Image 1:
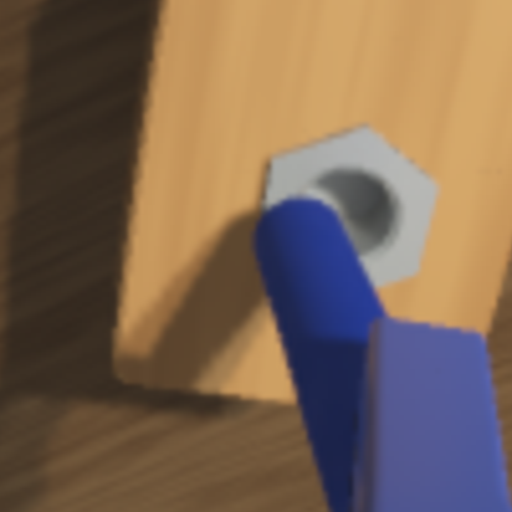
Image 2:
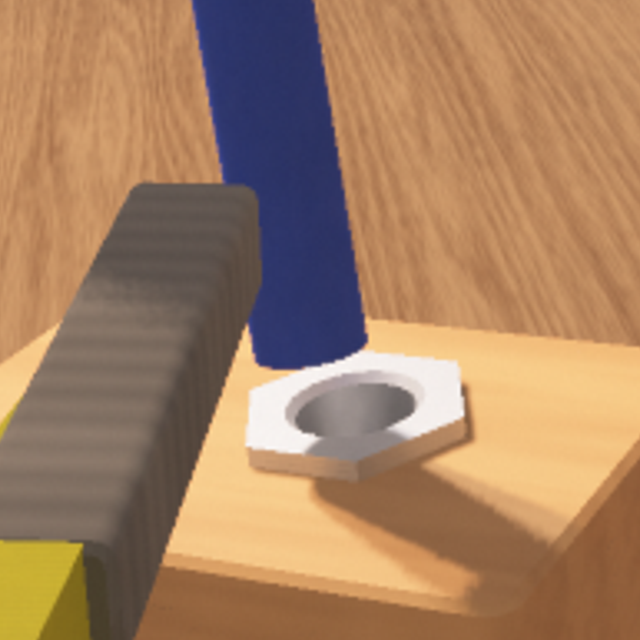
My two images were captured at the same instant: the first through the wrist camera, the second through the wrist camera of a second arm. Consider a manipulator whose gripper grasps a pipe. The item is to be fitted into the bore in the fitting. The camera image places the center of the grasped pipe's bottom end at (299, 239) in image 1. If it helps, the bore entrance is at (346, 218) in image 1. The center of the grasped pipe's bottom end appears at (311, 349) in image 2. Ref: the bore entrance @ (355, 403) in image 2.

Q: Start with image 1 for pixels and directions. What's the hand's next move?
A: Swing the pipe's tail end 6° to the left and 2° away from the viewer, pivoting on its tip. Move the pipe 7.4 mm to the right and 2.1 mm away from the viewer. Then push it straight in.

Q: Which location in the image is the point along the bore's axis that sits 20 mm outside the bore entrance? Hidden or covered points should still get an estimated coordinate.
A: (356, 272)

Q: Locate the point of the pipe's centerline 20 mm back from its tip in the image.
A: (319, 291)

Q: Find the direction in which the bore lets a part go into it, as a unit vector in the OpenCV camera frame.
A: [-0.11, -0.55, 0.83]

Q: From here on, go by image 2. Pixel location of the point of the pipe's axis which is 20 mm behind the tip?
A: (283, 183)

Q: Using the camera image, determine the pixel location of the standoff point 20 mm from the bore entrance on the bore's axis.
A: (331, 250)

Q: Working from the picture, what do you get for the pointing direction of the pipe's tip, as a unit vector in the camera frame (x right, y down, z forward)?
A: [0.12, 0.96, 0.25]

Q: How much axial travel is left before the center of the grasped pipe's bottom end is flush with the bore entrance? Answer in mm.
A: 11.0 mm

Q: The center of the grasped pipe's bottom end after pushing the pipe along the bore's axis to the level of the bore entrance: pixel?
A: (324, 433)

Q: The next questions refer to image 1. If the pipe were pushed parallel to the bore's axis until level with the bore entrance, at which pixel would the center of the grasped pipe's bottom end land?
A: (296, 211)

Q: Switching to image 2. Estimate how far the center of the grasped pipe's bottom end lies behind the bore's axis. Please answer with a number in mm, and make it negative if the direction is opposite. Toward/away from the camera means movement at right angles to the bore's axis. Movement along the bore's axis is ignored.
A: -6.5

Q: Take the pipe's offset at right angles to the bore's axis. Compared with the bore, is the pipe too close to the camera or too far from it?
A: Too close
